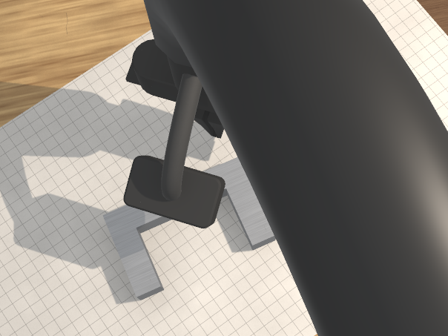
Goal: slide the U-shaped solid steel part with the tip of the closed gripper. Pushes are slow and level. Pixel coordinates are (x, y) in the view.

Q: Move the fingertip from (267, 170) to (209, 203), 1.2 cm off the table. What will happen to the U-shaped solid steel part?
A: It slides along with almost no turn.
